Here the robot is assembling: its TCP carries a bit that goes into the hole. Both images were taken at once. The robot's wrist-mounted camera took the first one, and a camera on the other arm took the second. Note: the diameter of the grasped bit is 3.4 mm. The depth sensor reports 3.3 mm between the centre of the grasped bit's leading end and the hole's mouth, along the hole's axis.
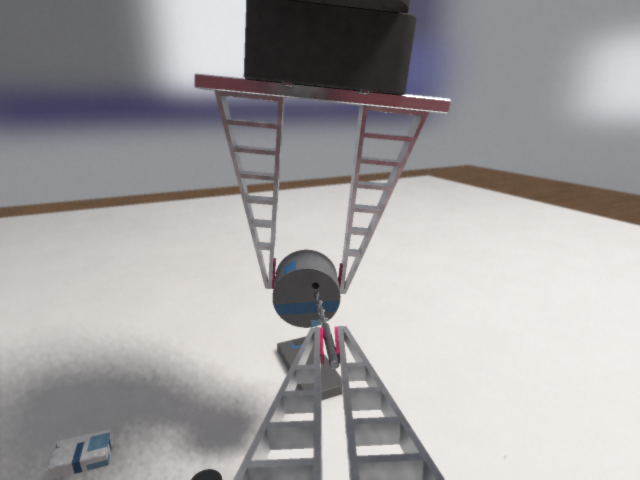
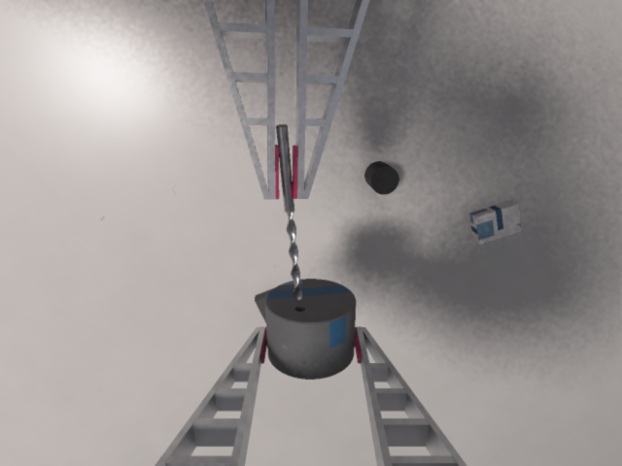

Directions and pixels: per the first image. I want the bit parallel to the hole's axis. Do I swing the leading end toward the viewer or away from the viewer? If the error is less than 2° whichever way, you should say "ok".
toward
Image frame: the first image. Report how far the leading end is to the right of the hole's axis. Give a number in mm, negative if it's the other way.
1
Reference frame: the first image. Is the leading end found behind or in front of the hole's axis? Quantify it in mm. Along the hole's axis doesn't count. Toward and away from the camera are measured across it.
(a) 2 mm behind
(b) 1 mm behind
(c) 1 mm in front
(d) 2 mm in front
a
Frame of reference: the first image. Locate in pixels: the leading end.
[317, 292]
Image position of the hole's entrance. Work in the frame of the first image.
[315, 285]
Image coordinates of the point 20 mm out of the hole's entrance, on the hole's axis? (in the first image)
[316, 306]
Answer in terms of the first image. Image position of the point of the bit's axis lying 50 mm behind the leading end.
[330, 347]
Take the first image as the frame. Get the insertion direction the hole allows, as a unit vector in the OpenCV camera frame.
[-0.04, -0.36, 0.93]
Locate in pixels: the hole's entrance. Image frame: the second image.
[300, 308]
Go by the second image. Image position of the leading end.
[297, 297]
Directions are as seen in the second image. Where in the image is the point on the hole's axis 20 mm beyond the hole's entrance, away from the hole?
[299, 257]
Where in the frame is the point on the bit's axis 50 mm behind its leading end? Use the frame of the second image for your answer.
[285, 162]
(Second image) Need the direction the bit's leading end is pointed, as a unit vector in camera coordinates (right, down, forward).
[0.06, 0.91, 0.41]
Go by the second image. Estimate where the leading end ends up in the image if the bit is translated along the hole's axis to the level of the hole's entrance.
[297, 306]
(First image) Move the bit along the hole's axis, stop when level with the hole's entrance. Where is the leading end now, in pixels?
[316, 289]
